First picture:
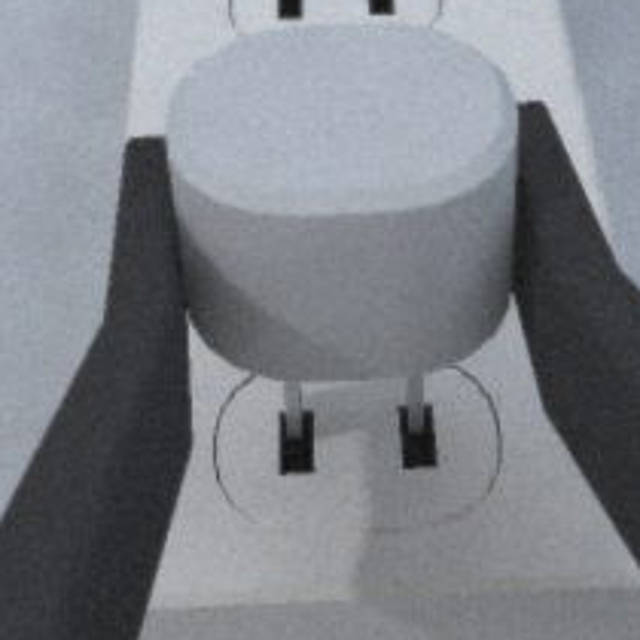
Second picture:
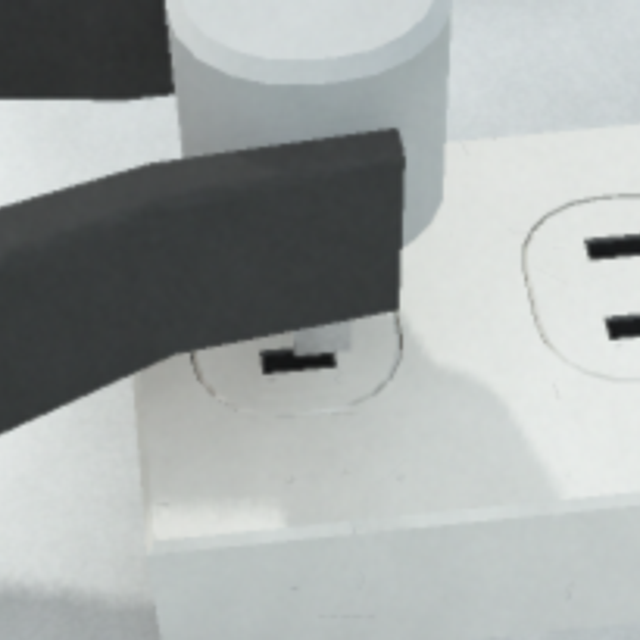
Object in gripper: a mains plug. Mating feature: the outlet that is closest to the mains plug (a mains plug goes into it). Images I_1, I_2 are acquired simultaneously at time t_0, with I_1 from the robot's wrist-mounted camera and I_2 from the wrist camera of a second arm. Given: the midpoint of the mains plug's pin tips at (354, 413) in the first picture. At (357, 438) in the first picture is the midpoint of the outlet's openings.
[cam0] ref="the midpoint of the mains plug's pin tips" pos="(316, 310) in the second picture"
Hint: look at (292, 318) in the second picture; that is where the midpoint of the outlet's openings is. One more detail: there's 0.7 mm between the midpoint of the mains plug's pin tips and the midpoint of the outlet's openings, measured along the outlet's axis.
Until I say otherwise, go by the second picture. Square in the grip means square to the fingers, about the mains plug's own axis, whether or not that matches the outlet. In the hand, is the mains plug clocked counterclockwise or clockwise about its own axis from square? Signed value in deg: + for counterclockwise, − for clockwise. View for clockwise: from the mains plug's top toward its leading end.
-4
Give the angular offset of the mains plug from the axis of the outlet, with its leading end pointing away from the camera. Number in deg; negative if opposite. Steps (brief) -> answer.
Leading end at (316, 310)
30 mm back along its center line: (308, 76)
If it were straight, that would be at (308, 76)
The difference has a component of 0.2 px away from the camera
At about 6.69 px/mm, that's 0.2 / 6.69 = 0.0 mm
Its top leans asin(0.0 / 30) = 0° that way
=> 0
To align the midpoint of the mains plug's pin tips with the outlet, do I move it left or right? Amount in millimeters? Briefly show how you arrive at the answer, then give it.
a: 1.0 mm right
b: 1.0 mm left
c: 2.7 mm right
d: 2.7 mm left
Leading end at (316, 310), outlet at (292, 318)
Gap along the axis ≈ 0.7 mm
Pushed straight in, it lands at (316, 315)
Its miss has a component of 23.8 px right
Scale that way ≈ 8.74 px/mm
Offset = 23.8 / 8.74 = 2.7 mm
=> d
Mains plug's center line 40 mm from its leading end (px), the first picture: (341, 123)
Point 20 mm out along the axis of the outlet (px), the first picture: (351, 304)
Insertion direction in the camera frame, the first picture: [0.03, 0.79, 0.61]
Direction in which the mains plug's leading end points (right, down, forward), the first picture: [0.03, 0.79, 0.61]
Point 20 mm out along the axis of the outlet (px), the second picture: (285, 171)
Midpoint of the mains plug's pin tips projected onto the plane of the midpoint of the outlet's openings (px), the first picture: (354, 418)
